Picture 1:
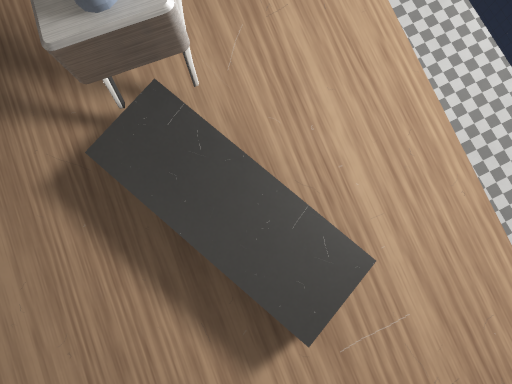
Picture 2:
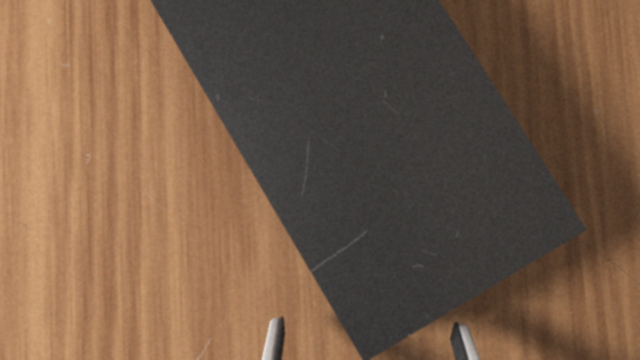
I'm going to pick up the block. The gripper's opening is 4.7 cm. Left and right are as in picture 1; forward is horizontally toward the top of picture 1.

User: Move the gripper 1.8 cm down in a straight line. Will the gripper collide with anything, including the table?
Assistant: Yes.
